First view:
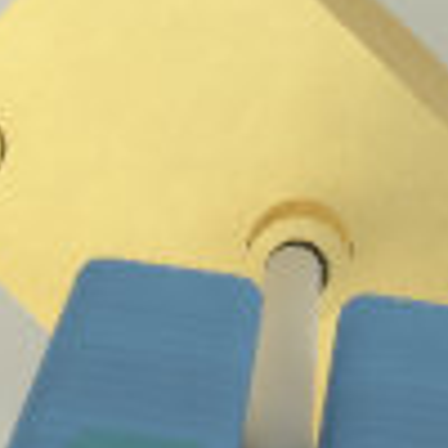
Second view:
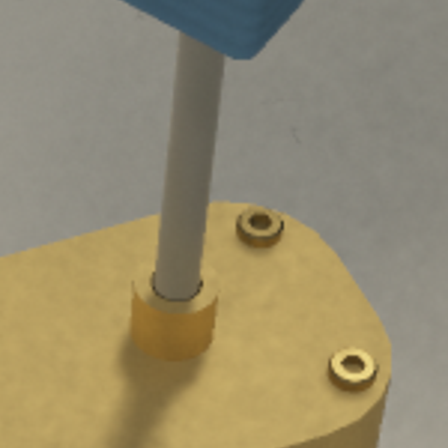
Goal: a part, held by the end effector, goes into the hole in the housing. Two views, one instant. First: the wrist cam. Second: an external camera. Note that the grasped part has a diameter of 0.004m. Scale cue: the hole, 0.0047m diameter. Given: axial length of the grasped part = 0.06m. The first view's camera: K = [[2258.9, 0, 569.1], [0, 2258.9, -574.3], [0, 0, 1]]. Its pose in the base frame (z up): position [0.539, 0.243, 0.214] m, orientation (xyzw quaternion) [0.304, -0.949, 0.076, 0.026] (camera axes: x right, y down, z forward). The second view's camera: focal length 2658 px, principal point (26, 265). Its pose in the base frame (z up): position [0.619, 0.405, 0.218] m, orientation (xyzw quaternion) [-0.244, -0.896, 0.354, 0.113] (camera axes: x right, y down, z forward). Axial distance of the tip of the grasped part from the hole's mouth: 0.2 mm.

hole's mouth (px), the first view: (296, 273)
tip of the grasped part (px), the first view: (292, 275)
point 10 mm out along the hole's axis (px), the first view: (292, 309)
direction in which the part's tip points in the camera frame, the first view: [-0.10, 0.13, 0.99]
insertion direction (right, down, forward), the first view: [-0.10, 0.13, 0.99]
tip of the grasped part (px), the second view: (176, 283)
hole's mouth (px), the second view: (176, 282)
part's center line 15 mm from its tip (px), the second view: (189, 162)
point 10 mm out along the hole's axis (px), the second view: (184, 203)
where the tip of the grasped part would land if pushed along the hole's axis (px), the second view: (176, 285)
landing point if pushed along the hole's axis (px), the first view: (292, 274)
